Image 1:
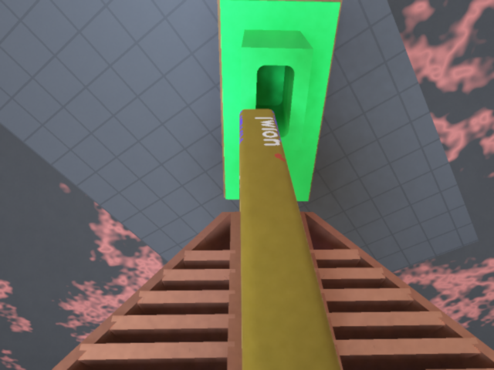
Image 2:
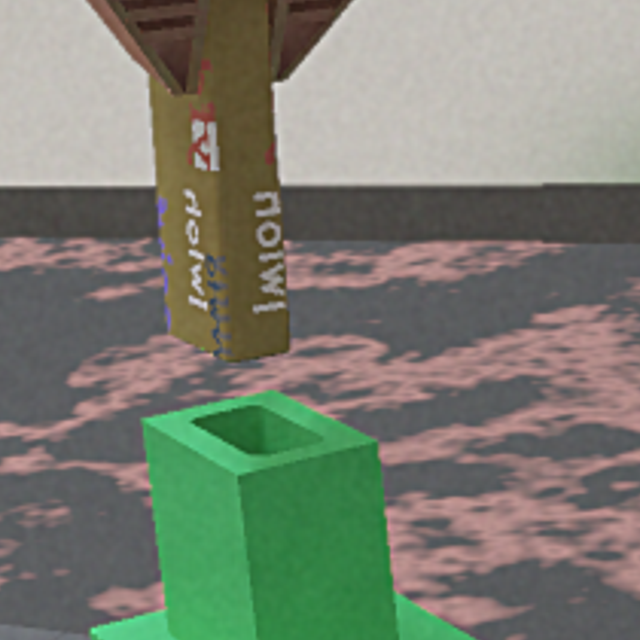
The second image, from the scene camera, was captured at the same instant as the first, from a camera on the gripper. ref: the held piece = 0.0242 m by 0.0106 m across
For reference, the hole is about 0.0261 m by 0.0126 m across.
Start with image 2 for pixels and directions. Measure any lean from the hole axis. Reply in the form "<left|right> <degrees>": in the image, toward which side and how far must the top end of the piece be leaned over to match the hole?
left 2
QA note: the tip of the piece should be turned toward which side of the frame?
Right
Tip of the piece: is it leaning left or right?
Left.
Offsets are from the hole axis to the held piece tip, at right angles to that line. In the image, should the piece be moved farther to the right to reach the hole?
Yes
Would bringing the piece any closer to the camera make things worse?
Yes
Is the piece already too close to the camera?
Yes
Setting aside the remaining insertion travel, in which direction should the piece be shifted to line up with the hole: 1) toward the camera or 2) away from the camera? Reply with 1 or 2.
2
